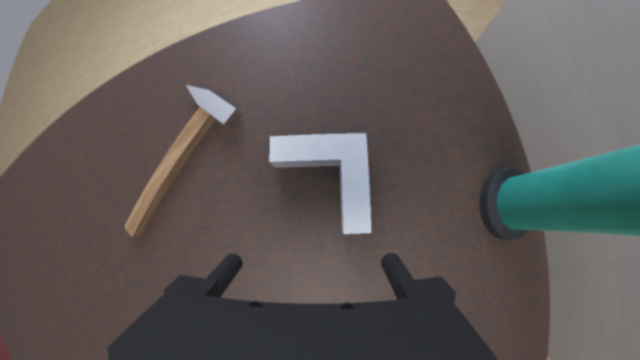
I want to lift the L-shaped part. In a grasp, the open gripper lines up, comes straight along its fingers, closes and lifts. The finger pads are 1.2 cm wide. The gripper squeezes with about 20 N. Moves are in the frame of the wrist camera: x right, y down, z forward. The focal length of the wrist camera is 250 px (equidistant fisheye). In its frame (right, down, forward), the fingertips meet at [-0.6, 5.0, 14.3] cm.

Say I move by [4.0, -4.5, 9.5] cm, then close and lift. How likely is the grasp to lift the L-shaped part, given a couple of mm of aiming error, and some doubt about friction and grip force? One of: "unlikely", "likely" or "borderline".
borderline
